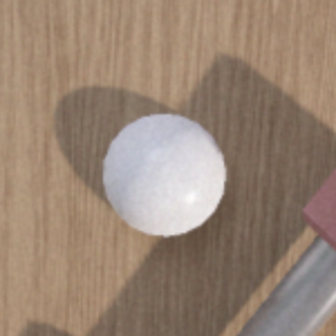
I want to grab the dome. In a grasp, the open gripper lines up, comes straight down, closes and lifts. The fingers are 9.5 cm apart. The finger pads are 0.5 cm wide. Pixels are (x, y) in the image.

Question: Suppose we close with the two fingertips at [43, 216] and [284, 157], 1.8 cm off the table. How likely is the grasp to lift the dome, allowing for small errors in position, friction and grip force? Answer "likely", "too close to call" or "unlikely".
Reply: unlikely
